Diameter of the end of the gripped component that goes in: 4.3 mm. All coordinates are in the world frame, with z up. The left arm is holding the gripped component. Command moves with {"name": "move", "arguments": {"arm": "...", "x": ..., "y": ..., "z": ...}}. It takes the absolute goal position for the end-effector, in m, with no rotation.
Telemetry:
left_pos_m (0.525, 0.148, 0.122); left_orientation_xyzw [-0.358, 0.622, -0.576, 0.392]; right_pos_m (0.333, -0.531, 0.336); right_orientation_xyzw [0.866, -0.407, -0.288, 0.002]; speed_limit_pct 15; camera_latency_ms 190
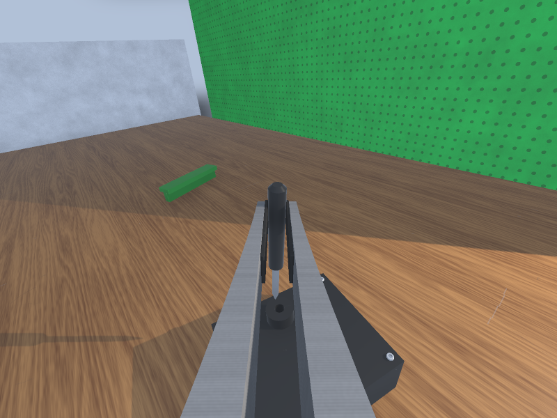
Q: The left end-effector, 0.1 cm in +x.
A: {"name": "move", "arguments": {"arm": "left", "x": 0.526, "y": 0.148, "z": 0.122}}
